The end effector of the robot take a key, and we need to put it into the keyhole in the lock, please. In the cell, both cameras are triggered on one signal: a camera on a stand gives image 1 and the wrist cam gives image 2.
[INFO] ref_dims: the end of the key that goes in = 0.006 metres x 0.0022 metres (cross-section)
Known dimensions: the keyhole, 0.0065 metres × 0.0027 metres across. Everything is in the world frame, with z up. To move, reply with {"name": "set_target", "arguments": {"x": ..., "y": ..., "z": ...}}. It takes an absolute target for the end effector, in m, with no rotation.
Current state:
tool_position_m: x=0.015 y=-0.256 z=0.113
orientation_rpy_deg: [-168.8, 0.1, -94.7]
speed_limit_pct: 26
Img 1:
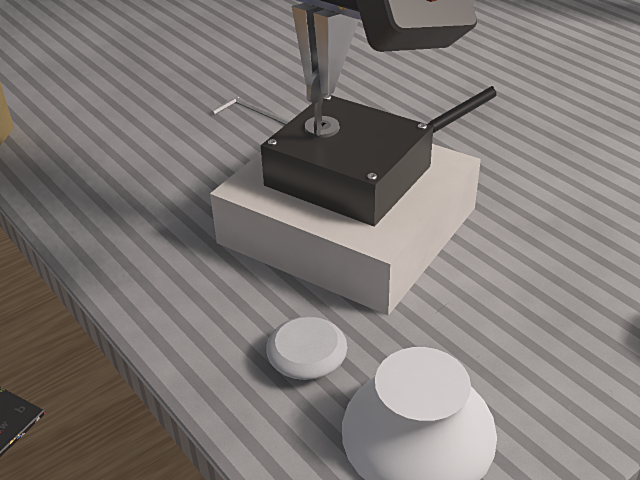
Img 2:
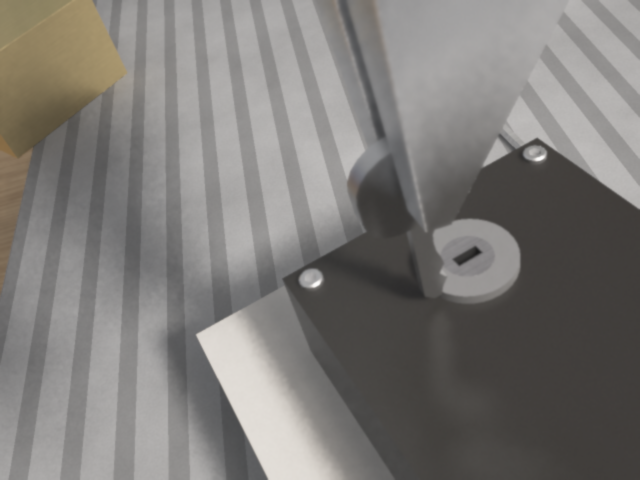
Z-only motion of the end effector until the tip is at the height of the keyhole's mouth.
{"name": "set_target", "arguments": {"x": 0.015, "y": -0.256, "z": 0.113}}
